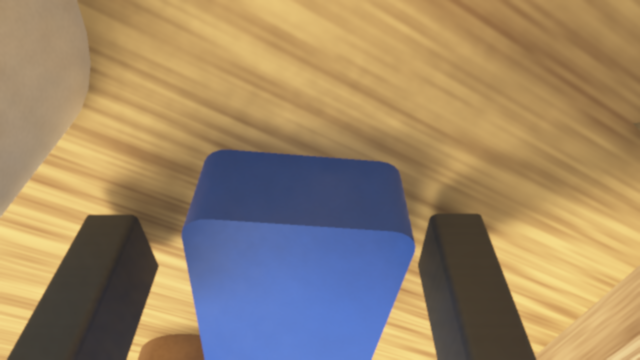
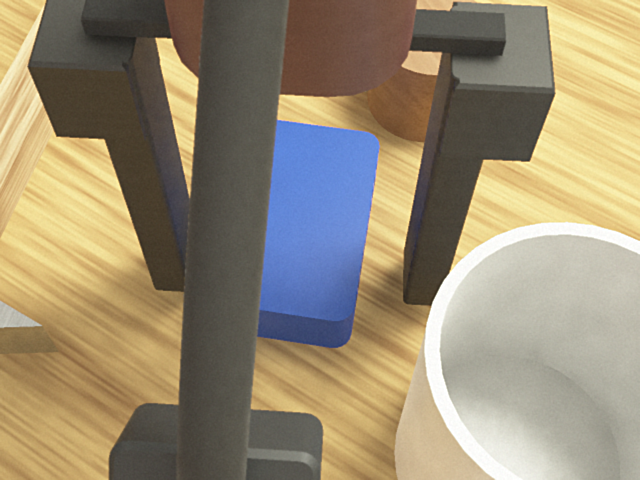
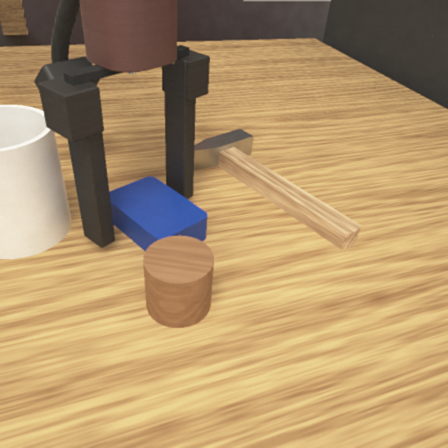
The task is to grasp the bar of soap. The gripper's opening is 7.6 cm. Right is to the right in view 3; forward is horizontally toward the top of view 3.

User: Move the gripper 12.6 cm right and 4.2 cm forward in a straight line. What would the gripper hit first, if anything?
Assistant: The bar of soap
